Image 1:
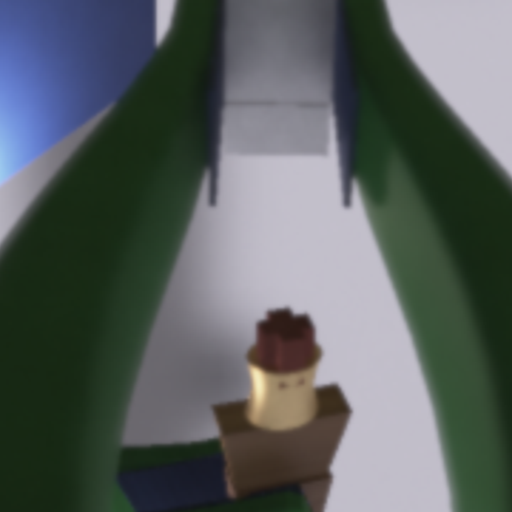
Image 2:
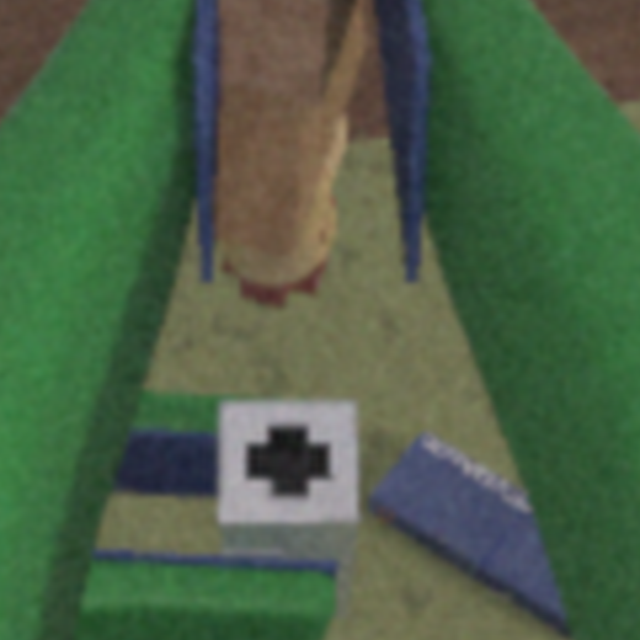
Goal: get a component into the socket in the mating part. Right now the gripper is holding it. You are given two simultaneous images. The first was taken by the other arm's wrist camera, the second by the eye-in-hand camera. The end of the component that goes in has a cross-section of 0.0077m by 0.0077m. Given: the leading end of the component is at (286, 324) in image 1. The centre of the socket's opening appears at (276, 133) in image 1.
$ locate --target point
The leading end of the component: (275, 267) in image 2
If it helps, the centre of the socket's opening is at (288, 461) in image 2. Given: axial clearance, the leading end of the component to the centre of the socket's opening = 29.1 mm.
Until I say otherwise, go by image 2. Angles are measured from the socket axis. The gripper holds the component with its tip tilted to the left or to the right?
The tip is tilted to the left.
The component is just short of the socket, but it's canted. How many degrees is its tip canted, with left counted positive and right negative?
+2.4°
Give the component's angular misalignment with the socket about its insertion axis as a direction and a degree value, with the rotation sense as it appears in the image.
clockwise 16.2 deg
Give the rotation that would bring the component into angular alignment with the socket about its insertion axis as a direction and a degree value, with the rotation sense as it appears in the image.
anticlockwise 16.2 deg
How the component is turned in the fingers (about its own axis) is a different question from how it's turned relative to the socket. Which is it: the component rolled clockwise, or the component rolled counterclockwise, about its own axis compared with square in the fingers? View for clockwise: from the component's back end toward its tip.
clockwise
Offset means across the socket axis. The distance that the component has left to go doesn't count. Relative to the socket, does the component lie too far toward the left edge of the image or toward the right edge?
It lies too far toward the left edge.
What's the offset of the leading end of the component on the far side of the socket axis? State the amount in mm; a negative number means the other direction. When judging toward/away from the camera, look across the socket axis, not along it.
2.2
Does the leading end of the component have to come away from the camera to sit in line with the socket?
no
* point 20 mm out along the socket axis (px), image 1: (272, 265)
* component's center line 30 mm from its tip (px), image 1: (278, 465)
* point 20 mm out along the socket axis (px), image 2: (290, 350)
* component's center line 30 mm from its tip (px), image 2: (295, 16)
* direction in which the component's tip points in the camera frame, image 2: [-0.04, 0.72, 0.70]
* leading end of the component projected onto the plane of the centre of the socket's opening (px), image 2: (274, 440)
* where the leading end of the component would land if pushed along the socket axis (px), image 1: (294, 138)
